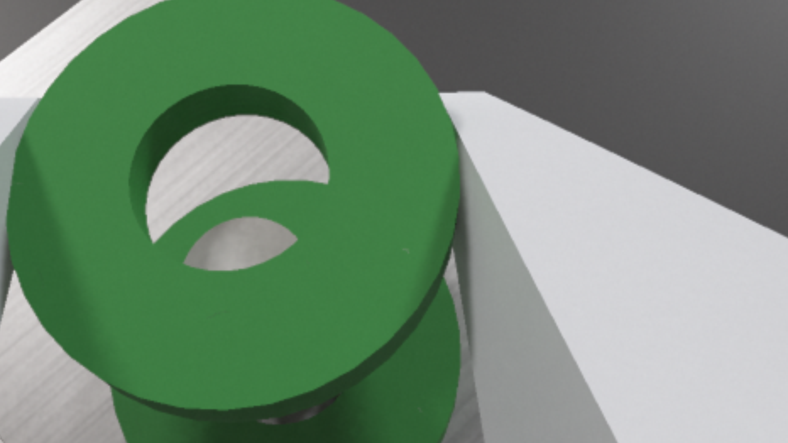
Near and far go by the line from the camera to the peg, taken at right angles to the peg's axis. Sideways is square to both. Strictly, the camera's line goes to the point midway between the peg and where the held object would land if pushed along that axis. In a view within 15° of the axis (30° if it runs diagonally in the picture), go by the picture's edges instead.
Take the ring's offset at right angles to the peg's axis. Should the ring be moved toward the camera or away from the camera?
toward the camera

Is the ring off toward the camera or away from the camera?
away from the camera
